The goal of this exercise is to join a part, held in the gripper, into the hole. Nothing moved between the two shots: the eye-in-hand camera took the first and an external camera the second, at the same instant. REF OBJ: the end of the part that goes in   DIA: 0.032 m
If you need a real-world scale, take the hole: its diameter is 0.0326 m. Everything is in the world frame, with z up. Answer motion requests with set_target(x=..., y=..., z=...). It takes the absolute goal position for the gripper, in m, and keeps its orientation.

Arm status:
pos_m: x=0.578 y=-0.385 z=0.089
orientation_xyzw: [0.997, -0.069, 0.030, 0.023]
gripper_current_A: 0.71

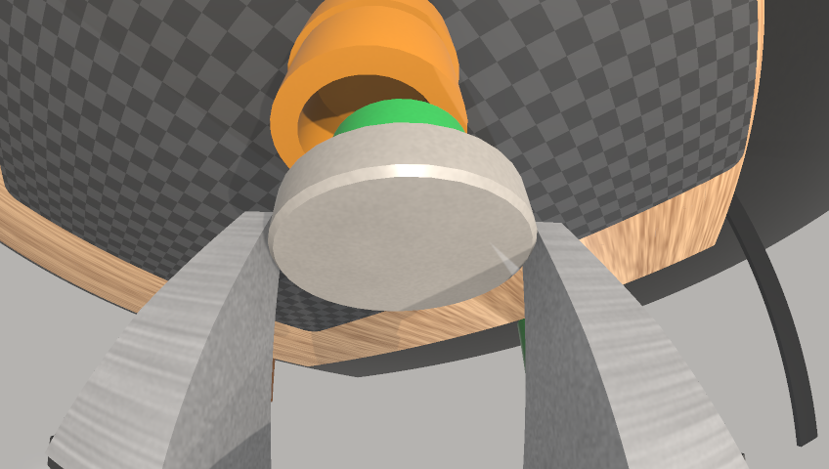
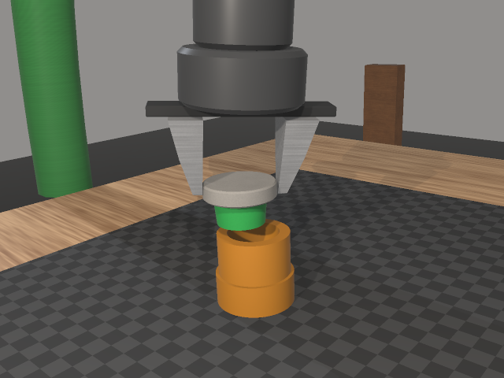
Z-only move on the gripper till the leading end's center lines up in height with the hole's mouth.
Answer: set_target(x=0.578, y=-0.385, z=0.082)
